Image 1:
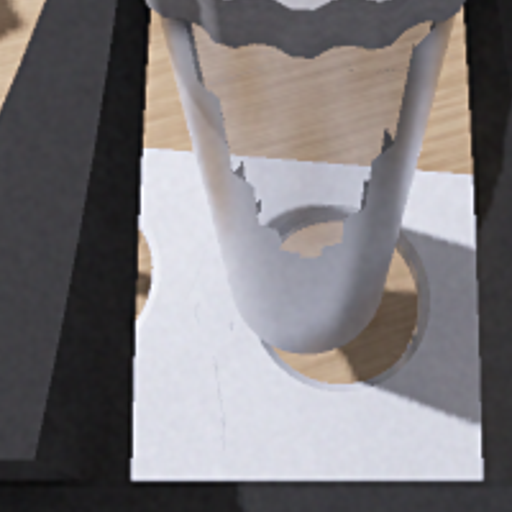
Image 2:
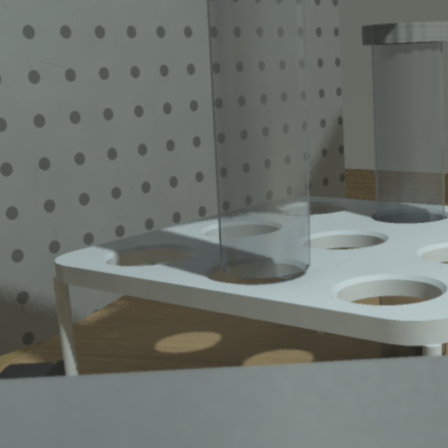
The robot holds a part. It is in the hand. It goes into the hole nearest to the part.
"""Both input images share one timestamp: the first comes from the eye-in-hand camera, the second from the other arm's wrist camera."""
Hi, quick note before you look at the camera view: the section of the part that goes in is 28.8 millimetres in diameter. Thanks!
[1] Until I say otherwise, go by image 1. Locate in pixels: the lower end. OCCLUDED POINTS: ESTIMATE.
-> [307, 274]
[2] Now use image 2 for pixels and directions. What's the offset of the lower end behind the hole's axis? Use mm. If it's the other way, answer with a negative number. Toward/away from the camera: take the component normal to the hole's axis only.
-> -6.3
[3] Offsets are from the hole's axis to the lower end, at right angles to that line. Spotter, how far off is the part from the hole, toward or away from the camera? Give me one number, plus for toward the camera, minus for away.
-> +6.3 mm
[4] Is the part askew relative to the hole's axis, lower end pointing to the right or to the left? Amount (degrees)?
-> left, 1.4 deg
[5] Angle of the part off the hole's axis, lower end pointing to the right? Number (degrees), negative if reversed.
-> -1.4
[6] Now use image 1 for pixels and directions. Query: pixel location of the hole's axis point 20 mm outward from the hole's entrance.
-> [348, 271]
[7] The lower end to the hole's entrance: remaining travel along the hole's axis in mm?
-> 2.3 mm
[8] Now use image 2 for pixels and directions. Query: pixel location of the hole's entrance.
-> [256, 269]
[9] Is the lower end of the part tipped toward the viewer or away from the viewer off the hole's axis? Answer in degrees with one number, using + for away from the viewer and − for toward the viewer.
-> +2.9
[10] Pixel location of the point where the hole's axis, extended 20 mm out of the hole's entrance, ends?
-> [252, 209]
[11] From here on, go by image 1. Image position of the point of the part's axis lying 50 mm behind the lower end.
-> [307, 189]
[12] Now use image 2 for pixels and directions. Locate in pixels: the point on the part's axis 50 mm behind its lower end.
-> [260, 109]
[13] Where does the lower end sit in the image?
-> [265, 267]
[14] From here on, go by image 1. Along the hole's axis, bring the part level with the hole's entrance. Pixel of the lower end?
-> [306, 276]
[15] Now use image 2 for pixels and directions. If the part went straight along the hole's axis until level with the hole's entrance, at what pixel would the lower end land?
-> [266, 274]
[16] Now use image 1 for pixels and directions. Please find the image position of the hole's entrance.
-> [340, 294]
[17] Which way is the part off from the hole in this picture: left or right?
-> left
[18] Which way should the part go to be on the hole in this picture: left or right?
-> right
